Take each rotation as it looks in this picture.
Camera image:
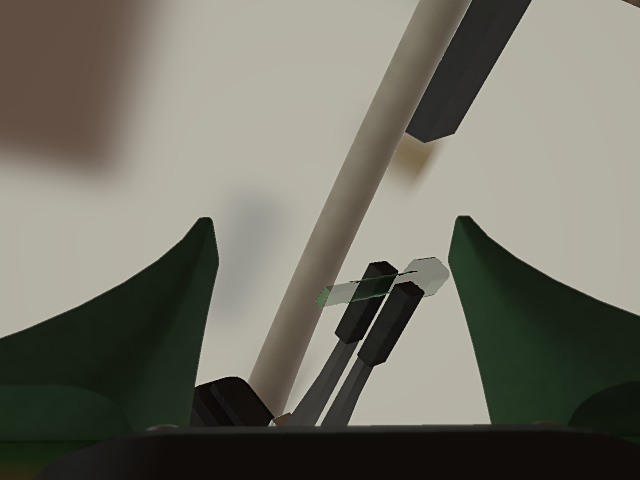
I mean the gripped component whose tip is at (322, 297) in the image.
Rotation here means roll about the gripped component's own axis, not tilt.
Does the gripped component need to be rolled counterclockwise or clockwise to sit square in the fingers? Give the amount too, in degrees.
counterclockwise, 10°
